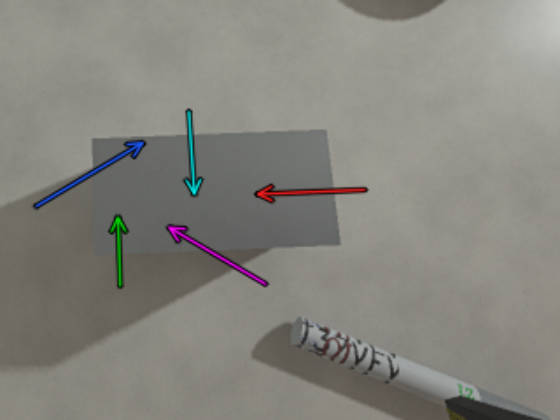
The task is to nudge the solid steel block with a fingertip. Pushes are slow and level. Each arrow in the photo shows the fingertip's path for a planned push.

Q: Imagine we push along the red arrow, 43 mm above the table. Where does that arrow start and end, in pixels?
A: From (365, 189) to (257, 194)

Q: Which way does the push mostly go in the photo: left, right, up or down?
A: left

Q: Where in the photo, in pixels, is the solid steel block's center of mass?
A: (200, 197)

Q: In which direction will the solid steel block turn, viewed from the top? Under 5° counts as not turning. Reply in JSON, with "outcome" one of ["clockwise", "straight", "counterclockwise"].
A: {"outcome": "straight"}
